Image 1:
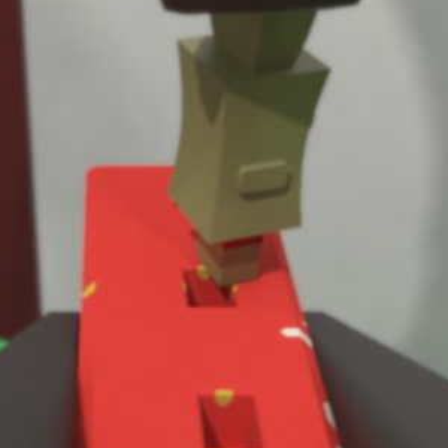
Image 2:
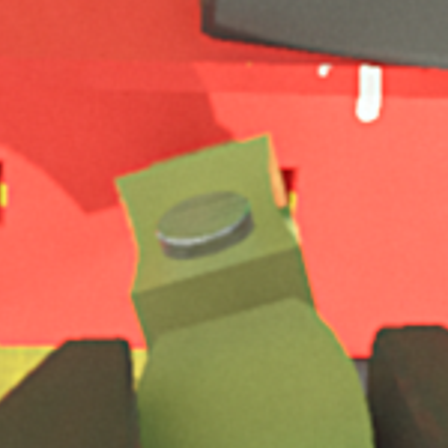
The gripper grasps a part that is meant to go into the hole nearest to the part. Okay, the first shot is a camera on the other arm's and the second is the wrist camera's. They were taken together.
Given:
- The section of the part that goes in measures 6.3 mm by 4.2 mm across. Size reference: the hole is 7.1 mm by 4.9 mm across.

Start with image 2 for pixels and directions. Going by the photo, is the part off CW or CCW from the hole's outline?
It's off 19° CCW.
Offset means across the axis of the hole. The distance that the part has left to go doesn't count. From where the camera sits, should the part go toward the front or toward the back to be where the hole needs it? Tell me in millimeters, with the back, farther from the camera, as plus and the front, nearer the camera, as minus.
+3 mm
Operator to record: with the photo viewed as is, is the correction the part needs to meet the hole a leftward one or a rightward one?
Rightward
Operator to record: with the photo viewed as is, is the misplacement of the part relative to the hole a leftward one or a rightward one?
Leftward
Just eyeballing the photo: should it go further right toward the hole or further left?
It should go further right.
